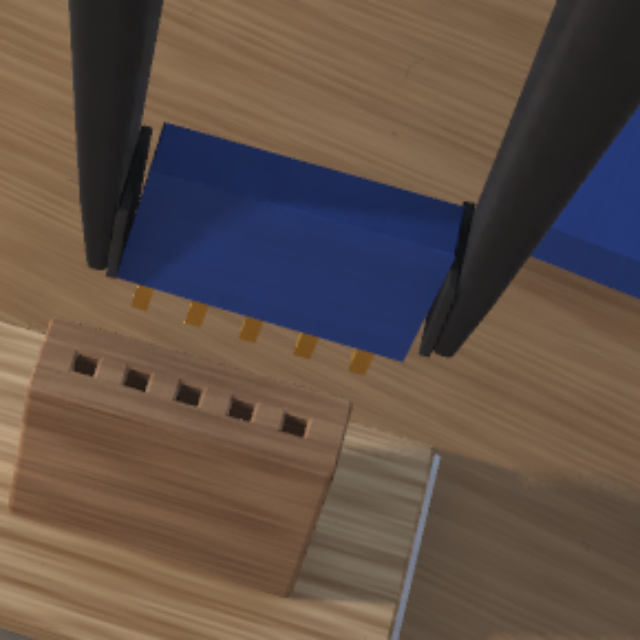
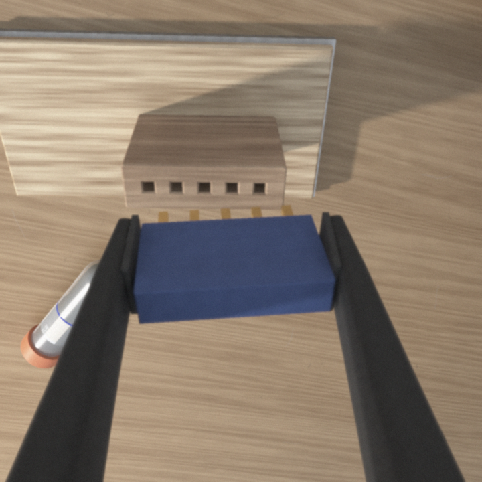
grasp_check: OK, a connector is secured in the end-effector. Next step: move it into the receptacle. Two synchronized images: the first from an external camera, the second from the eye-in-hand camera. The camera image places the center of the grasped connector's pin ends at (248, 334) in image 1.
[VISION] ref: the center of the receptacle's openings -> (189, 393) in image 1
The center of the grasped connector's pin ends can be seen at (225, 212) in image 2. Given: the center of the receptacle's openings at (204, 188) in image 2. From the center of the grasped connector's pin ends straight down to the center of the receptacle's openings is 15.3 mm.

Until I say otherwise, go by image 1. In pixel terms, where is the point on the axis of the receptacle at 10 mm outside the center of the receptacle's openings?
(199, 354)
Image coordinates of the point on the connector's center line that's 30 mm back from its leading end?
(299, 207)
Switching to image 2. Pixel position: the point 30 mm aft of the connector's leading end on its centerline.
(234, 289)
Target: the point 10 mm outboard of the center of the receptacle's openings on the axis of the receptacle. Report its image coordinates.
(203, 207)
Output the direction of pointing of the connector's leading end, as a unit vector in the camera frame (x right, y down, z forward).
[-0.09, -0.60, 0.80]
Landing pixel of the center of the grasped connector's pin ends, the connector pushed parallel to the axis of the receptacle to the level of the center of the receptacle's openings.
(225, 182)
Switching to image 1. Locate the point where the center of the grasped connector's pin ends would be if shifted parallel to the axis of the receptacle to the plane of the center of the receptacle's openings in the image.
(231, 394)
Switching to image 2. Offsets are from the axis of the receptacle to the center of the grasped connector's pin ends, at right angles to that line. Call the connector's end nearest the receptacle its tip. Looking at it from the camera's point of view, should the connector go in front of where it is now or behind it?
behind
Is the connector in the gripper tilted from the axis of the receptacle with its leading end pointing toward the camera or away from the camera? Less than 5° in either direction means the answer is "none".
none
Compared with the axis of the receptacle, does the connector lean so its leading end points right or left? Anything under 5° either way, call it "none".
none
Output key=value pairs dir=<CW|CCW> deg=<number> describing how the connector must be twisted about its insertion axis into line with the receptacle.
dir=CW deg=2
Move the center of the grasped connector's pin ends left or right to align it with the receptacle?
left
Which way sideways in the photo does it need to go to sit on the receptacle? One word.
left
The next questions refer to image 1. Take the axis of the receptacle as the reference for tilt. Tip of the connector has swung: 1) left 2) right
1
